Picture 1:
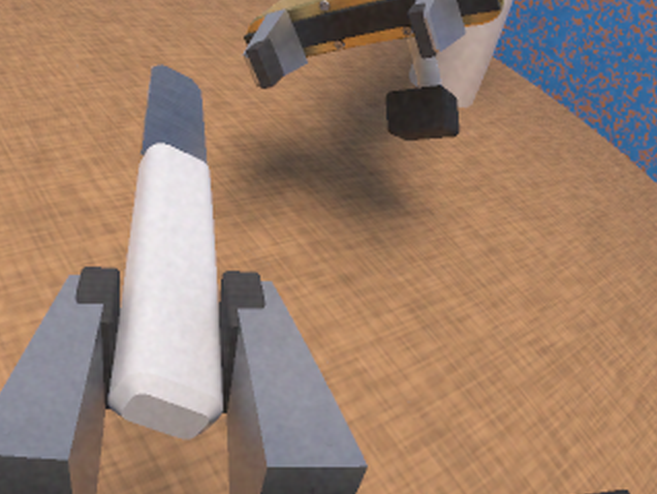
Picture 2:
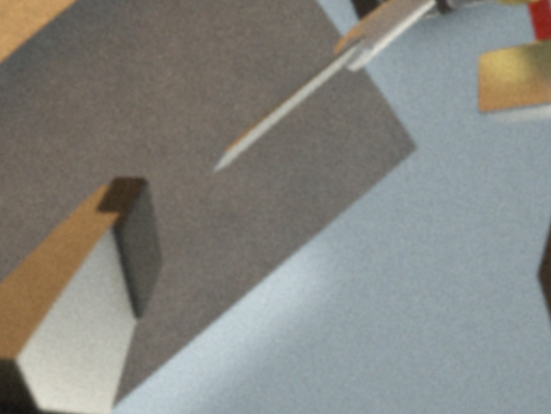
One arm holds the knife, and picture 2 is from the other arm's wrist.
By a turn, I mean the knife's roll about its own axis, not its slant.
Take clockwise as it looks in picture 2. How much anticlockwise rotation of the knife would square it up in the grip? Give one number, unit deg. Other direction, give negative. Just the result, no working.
-26
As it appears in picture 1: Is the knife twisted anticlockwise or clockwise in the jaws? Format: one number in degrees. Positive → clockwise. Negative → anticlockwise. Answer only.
26
